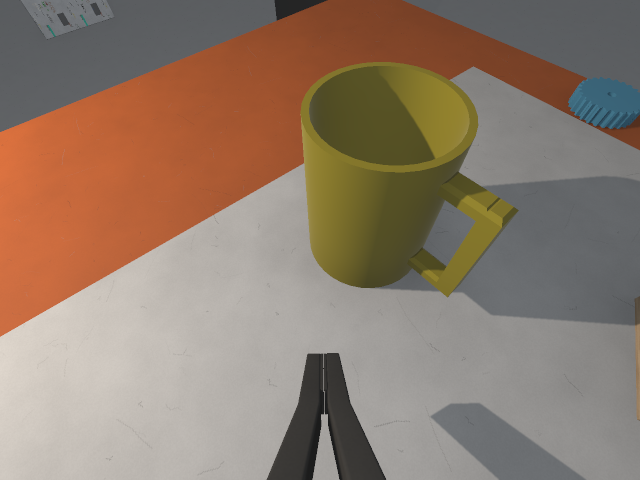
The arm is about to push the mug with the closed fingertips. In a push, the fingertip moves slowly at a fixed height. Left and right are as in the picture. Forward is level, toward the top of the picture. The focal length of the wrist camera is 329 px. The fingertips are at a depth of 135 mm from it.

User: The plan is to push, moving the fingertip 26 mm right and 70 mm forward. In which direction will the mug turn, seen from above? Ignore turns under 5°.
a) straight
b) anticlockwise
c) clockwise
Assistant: a
